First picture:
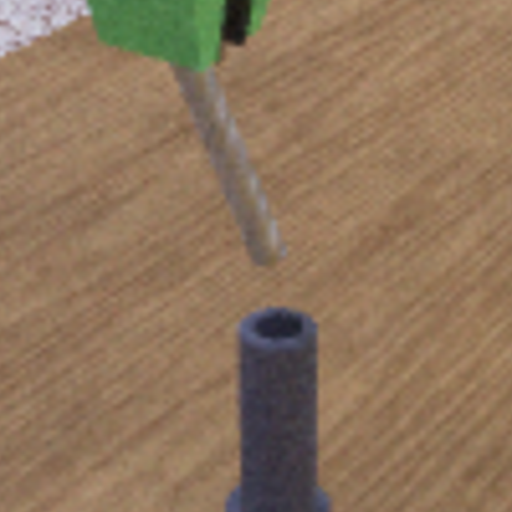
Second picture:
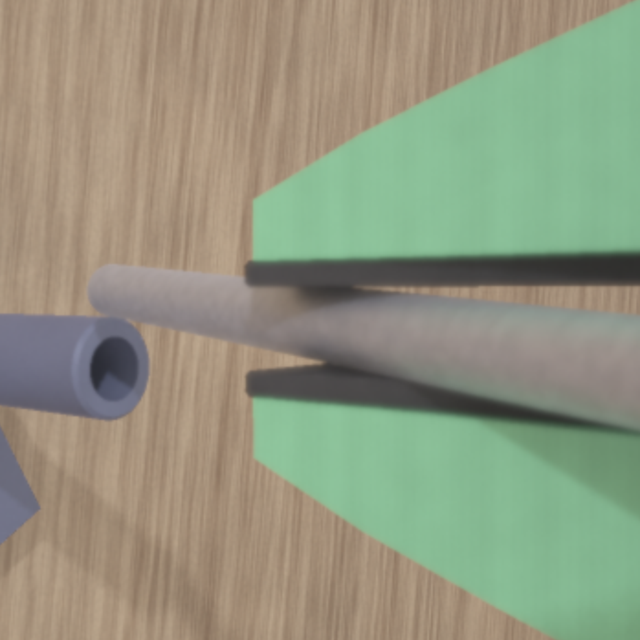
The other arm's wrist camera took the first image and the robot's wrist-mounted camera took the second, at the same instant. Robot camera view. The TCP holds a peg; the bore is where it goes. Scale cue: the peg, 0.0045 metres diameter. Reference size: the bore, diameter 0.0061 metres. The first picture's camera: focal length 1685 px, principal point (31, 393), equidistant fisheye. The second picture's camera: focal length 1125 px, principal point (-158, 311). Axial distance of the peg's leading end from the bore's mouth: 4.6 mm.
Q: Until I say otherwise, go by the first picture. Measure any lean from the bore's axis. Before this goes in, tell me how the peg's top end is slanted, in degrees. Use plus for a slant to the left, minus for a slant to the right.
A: +20.1°
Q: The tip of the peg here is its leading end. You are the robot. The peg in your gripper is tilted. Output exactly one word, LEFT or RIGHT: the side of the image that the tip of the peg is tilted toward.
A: RIGHT
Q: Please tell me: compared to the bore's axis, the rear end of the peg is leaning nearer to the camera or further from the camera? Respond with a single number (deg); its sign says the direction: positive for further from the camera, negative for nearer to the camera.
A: 6.7
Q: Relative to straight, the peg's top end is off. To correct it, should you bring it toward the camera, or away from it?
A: toward
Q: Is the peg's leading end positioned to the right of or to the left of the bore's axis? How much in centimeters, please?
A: 0.08 cm left
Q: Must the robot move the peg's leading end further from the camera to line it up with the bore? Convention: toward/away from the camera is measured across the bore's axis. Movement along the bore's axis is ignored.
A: no
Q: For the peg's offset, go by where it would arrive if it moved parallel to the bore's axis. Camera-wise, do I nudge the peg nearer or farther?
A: nearer
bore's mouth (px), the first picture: (277, 326)
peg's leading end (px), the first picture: (270, 257)
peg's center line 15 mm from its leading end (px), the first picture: (225, 148)
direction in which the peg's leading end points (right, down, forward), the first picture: [0.40, 0.84, 0.36]
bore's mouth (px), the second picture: (114, 368)
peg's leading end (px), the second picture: (111, 290)
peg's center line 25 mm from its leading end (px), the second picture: (261, 313)
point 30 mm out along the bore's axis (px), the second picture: (418, 395)
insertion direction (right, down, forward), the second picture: [-0.50, -0.02, 0.87]
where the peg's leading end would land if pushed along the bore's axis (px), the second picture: (76, 290)
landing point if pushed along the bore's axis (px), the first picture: (270, 290)
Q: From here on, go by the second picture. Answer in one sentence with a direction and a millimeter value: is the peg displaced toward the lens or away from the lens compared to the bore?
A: It is displaced 5.1 mm toward the lens.
